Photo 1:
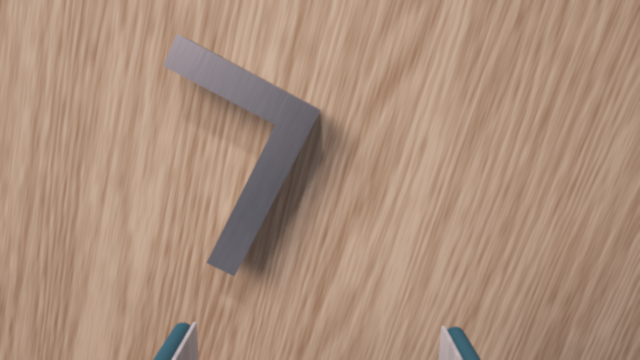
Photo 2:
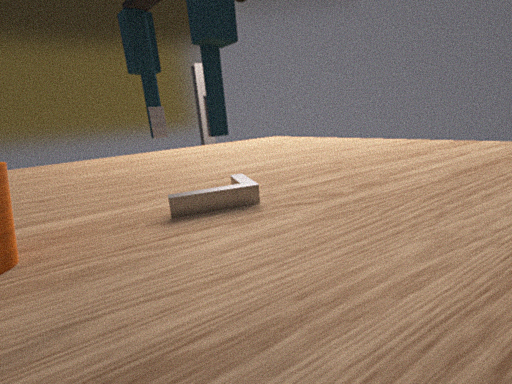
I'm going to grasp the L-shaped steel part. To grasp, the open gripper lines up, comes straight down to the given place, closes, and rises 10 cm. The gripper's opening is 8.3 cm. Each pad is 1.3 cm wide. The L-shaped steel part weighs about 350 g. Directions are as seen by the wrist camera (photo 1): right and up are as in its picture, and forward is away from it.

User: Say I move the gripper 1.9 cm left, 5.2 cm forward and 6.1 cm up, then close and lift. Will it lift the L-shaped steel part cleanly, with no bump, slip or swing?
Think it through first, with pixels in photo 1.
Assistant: Open fingertips: (190, 167) and (365, 169)
Their height above the table: 1.4 cm
Way in: clear.
The fingers overlap it by 0.7 cm from their tips.
Width at the pads: 2.2 cm
Once gripped, the pads press on it head-on.
Weight: about 350 g
Center of mass: (252, 147), 1.4 cm horizontally from the middle of where it's gripped
The pads can hold that.
Answer: Yes

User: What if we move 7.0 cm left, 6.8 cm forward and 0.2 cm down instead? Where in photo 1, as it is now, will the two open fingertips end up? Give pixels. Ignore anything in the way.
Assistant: (103, 289) and (264, 292)

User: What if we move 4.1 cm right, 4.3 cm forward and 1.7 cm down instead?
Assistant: (318, 337) and (501, 340)

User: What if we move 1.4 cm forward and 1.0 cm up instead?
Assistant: (209, 298) and (428, 302)

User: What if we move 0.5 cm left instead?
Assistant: (184, 339) and (426, 343)

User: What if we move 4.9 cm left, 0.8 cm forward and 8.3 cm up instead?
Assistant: (70, 103) and (297, 106)

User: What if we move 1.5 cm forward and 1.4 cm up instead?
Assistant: (210, 286) and (427, 289)

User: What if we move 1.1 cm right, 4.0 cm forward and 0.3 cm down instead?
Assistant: (251, 308) and (437, 311)
